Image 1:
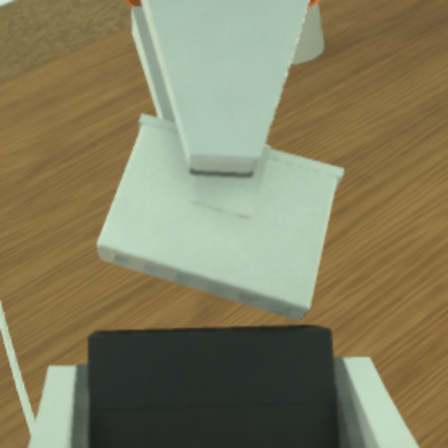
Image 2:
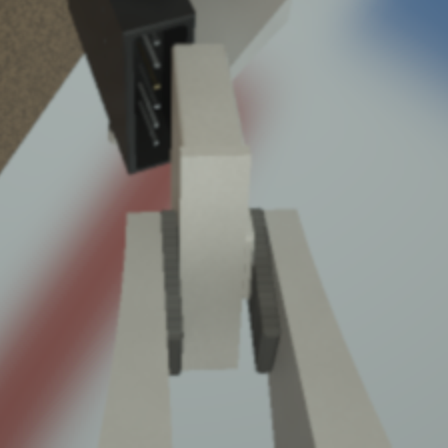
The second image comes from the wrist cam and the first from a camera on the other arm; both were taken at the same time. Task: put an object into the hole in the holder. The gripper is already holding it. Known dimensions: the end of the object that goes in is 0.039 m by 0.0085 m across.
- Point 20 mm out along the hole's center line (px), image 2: x=201, y=203

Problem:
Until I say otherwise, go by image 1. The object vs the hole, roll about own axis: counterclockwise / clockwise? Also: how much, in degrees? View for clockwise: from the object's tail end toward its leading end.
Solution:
3° clockwise
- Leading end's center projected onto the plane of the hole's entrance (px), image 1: x=201, y=330

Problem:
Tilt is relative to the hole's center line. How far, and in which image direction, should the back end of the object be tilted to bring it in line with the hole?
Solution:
18° to the left

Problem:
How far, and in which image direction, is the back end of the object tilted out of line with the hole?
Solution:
18° to the right
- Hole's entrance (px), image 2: x=159, y=103

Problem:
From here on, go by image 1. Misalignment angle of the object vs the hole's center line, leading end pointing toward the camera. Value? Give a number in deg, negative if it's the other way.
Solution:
19

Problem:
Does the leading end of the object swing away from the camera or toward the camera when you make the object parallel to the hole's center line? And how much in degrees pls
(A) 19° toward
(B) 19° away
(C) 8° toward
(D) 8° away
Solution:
B

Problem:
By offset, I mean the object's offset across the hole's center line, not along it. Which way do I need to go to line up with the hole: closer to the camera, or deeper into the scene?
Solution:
Deeper into the scene.

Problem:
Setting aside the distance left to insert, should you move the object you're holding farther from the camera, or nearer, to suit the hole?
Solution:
Farther
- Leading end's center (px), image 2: x=196, y=141
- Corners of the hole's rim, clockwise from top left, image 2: x=132, y=37, x=188, y=23, x=181, y=156, x=135, y=170
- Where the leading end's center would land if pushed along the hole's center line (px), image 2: x=179, y=102
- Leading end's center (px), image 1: x=199, y=283
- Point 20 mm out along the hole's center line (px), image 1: x=202, y=220
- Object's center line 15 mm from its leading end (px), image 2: x=203, y=203
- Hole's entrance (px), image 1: x=207, y=329
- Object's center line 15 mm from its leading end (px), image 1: x=220, y=210
